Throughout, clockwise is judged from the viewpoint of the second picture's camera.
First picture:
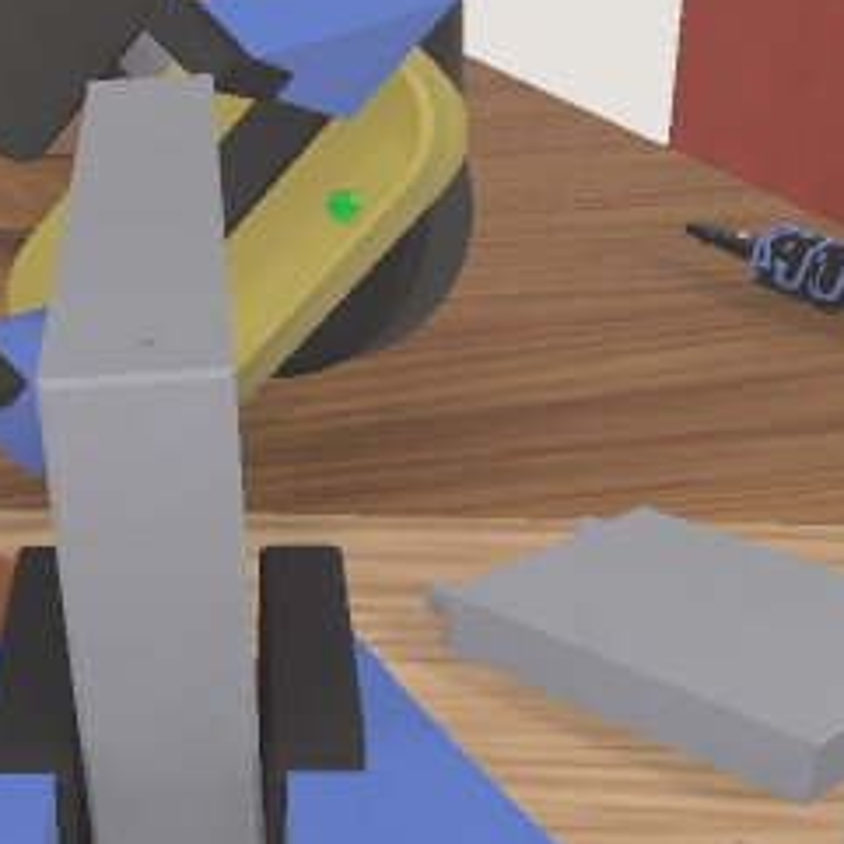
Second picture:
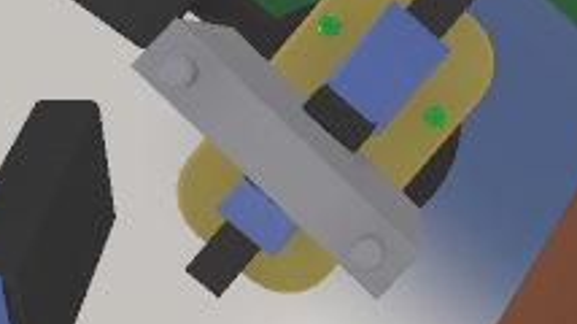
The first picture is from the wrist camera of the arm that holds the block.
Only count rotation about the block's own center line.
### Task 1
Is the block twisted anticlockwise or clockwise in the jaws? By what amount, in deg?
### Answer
4° clockwise
